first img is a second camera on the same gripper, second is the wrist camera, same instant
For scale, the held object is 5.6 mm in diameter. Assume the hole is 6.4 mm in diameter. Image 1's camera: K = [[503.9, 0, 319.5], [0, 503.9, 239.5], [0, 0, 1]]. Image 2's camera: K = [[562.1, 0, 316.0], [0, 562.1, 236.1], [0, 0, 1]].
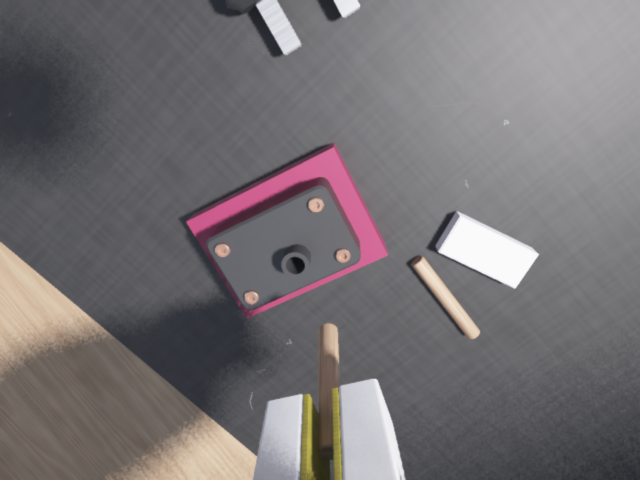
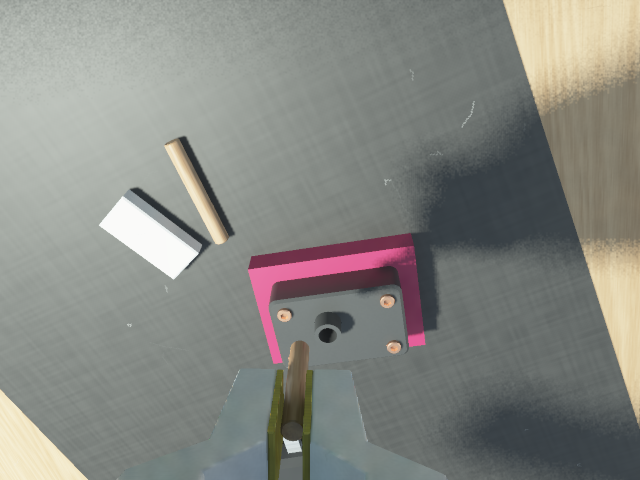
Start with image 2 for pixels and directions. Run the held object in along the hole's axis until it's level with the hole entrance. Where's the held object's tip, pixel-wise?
[303, 303]

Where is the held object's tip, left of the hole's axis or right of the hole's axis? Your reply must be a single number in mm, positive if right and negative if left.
-8.7

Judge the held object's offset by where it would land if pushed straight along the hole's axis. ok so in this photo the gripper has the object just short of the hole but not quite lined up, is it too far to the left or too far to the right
too far to the left

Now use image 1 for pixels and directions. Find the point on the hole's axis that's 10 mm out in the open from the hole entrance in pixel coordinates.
[292, 278]

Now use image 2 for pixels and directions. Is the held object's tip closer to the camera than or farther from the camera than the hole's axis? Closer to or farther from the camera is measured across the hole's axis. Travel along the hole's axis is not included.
Closer

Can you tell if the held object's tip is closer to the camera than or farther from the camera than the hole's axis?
Closer

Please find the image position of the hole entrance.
[327, 335]

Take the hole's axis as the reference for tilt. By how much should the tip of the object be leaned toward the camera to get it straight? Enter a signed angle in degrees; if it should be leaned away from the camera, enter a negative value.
12°

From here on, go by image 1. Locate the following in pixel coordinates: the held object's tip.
[328, 329]

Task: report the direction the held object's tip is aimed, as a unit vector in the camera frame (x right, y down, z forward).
[0.00, -0.53, 0.85]

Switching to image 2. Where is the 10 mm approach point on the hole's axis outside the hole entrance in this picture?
[327, 354]

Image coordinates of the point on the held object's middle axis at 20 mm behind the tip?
[296, 383]

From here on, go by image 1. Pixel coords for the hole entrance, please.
[295, 265]

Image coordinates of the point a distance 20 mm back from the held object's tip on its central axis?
[329, 382]

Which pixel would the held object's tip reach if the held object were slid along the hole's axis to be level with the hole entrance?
[330, 293]

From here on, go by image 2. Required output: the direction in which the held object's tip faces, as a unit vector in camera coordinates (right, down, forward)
[0.01, -0.27, 0.96]

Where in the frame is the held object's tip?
[299, 348]

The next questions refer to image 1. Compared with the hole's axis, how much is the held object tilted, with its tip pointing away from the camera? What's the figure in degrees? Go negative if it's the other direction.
-11

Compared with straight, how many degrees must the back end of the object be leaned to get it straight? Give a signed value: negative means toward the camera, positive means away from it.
-11°
